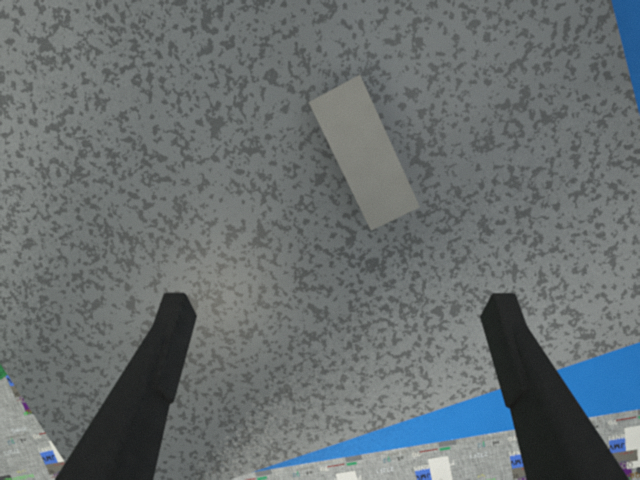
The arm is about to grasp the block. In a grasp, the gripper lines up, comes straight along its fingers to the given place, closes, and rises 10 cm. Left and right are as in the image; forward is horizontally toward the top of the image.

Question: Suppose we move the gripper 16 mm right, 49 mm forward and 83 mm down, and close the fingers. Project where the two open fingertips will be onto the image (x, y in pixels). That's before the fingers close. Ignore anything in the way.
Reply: [280, 143] and [464, 141]

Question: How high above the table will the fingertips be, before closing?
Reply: 8 mm

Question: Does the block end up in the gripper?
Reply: Yes

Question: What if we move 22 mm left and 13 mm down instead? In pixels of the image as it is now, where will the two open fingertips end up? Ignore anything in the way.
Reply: [142, 288] and [403, 289]

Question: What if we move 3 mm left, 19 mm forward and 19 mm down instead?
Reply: [199, 231] and [460, 230]

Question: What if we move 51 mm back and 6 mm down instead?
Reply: [209, 434] and [464, 438]

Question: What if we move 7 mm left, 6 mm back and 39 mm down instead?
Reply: [211, 282] and [430, 282]
